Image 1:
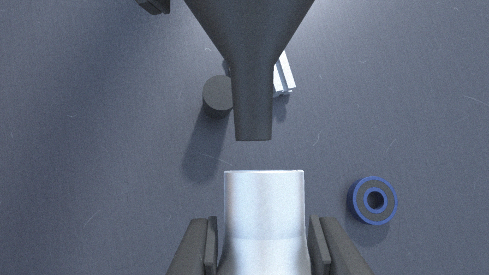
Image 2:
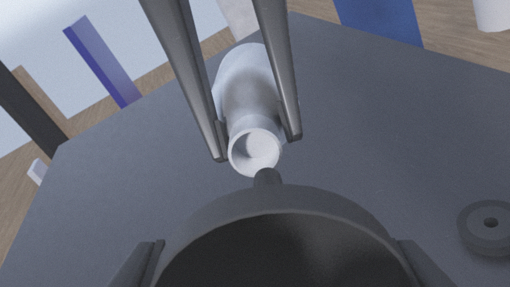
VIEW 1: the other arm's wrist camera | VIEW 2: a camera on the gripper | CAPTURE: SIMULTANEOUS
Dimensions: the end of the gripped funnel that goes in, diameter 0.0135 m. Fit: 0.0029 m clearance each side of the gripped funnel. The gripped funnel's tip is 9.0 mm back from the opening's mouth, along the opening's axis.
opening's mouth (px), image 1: (263, 170)
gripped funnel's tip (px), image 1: (253, 140)
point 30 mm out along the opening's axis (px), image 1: (261, 64)
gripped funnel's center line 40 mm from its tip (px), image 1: (250, 10)
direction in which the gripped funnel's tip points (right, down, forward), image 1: [0.02, 1.00, -0.05]
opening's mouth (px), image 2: (255, 153)
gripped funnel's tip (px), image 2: (267, 179)
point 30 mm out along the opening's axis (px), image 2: (256, 192)
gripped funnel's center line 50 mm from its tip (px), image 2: (276, 268)
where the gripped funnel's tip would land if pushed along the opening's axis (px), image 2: (266, 169)
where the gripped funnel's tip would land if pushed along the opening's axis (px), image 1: (253, 170)
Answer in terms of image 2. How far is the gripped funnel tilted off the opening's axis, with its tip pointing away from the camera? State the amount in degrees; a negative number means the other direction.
1
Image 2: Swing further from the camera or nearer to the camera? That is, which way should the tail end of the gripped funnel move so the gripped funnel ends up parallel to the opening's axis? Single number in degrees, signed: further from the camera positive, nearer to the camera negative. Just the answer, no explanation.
1
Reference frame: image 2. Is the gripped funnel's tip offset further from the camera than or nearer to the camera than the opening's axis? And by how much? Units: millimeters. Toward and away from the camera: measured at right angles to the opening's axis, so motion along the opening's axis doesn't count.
further, 7 mm
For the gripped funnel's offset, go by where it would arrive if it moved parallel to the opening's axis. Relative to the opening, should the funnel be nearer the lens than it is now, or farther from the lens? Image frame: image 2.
Nearer
